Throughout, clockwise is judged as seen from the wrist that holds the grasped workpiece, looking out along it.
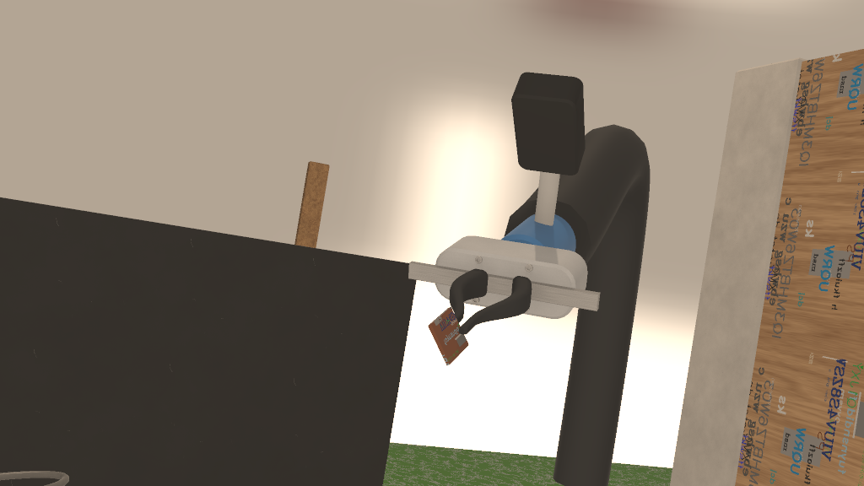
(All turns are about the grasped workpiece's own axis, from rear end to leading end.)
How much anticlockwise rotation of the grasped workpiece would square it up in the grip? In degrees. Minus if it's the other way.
31

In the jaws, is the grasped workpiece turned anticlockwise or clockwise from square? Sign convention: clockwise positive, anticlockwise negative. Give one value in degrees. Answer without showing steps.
31
